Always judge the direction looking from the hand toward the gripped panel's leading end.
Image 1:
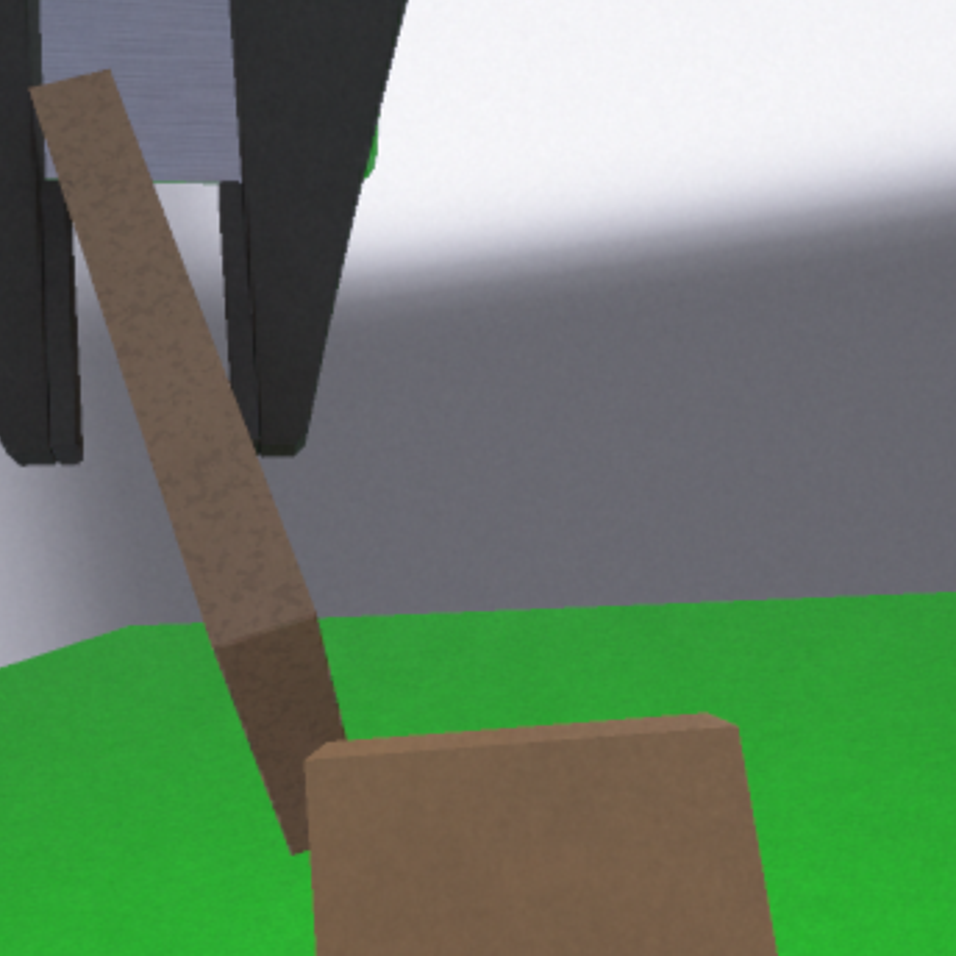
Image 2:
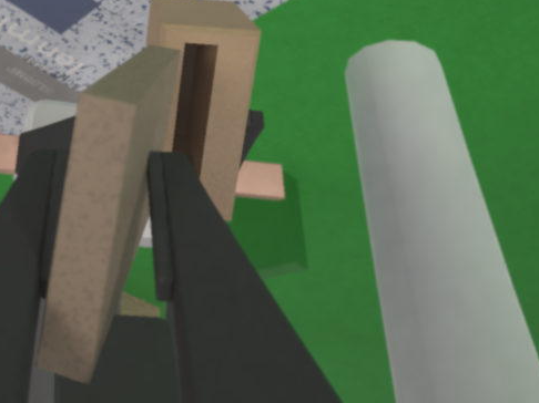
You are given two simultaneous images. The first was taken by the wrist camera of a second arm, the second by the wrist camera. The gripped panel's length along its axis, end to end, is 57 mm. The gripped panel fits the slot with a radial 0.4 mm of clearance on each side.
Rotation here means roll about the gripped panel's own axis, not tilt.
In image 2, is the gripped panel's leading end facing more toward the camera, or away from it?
Away

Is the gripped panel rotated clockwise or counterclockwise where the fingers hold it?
Clockwise
